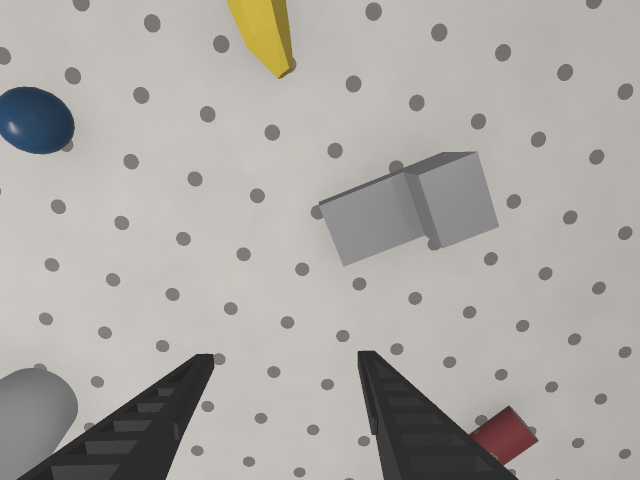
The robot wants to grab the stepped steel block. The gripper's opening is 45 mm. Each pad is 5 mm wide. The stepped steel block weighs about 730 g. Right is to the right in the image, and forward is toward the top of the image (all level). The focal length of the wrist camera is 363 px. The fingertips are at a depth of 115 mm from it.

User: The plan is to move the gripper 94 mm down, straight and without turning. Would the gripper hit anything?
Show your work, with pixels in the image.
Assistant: Path of the gripper's tip: (285, 359) to (298, 267)
Height above the table: 123 mm to 29 mm
Nothing is in the way.
Answer: No.

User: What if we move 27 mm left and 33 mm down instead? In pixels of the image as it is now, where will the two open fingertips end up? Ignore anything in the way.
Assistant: (168, 315) and (280, 312)

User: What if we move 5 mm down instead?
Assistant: (218, 351) and (355, 348)

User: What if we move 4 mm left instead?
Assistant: (201, 360) and (344, 357)

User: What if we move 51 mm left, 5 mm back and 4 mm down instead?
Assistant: (61, 368) and (199, 365)

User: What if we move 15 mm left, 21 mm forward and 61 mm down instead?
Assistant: (213, 247) and (310, 245)

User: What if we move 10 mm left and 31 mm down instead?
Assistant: (209, 317) and (323, 315)

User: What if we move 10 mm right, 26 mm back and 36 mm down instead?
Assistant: (264, 368) and (369, 366)

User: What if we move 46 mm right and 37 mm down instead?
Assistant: (348, 310) and (456, 308)
